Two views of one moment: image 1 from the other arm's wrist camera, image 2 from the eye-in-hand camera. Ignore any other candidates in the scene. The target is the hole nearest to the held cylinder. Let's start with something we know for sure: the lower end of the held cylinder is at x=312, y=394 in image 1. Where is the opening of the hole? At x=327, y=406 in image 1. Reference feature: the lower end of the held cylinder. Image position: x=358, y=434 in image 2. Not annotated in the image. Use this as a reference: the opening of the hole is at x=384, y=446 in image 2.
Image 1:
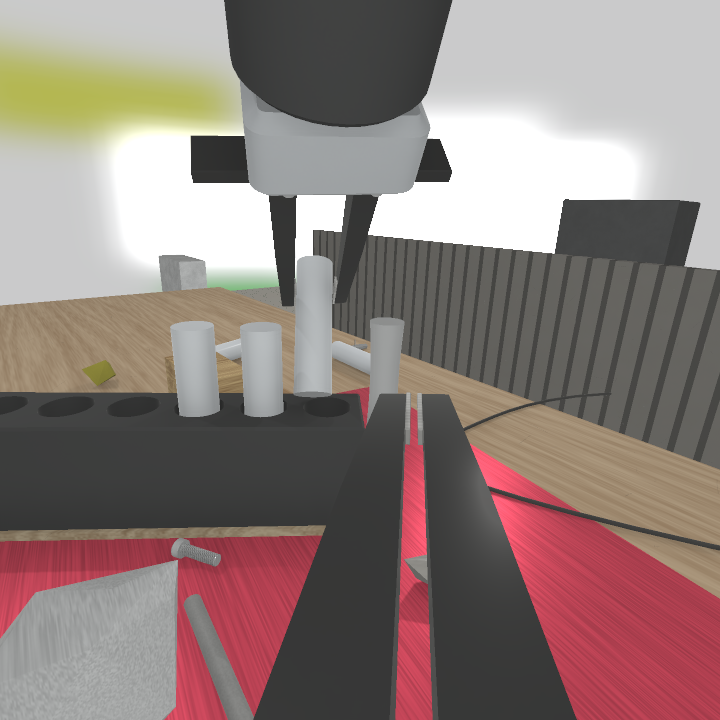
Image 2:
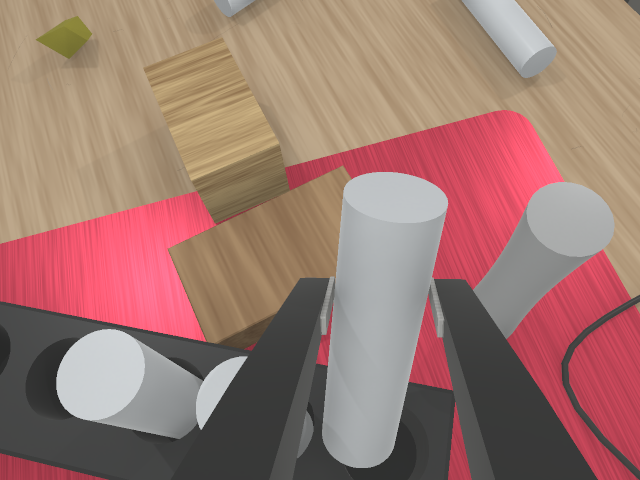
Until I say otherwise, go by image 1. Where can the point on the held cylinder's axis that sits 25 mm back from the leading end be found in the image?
x=313, y=352
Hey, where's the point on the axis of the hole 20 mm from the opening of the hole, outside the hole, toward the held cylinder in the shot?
x=327, y=374
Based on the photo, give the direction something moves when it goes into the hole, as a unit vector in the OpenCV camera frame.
[-0.03, 0.95, 0.32]
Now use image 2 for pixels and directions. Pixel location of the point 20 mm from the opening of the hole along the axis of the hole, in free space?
x=388, y=442
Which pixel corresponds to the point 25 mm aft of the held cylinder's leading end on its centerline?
x=367, y=377
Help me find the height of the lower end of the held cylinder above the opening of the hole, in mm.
7
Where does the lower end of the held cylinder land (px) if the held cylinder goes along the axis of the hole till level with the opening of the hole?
x=358, y=435
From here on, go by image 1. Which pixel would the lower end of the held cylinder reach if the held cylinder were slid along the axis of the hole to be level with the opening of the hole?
x=312, y=405
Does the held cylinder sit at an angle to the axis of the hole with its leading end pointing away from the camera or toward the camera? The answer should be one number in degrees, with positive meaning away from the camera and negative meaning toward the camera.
-32
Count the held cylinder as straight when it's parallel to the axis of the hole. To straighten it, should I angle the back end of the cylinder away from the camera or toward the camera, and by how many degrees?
Toward the camera, 32 degrees
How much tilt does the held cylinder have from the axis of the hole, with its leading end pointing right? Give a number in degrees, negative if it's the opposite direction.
0
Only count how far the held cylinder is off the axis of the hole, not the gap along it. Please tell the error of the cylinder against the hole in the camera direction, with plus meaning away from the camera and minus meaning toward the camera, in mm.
+2 mm
